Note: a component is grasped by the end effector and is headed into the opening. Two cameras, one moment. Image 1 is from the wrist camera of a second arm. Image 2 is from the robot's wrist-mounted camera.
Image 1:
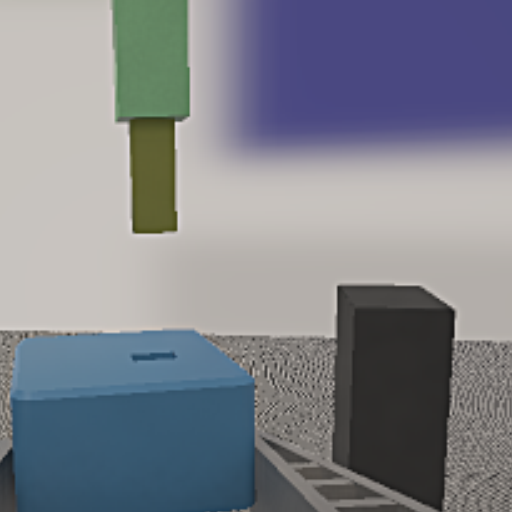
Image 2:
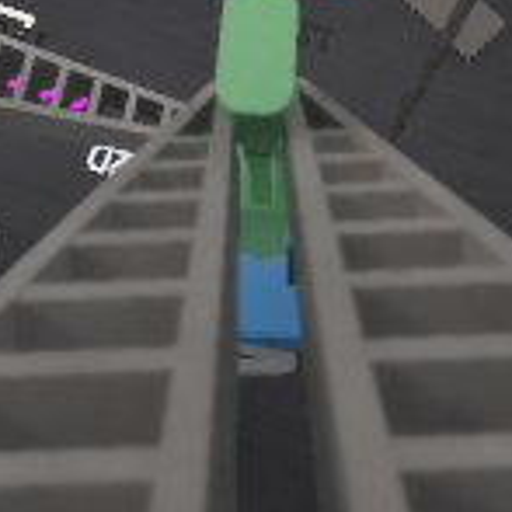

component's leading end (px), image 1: (154, 232)
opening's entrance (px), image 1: (153, 356)
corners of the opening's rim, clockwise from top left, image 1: (129, 354), (172, 352), (178, 358), (133, 361)
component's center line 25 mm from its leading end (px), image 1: (149, 38)
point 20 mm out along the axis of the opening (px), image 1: (150, 219)
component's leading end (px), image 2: (265, 241)
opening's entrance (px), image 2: (298, 265)
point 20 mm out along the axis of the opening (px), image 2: (301, 243)
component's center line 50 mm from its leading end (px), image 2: (262, 153)
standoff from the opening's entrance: 18.4 mm
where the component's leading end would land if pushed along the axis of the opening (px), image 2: (266, 262)
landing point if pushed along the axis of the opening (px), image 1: (157, 366)

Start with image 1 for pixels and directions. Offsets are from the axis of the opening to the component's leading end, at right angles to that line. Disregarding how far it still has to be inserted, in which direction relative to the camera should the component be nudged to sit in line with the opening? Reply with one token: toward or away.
away

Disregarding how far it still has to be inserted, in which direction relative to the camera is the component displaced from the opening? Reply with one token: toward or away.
toward

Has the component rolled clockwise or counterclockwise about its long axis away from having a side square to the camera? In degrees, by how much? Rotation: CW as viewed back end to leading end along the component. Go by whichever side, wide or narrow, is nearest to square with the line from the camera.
Hard to tell from this view: probably between 2.0 deg clockwise and 26.0 deg counterclockwise. I'd look again from closer, or from another side.

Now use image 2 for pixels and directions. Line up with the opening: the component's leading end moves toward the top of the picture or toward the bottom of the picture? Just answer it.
down
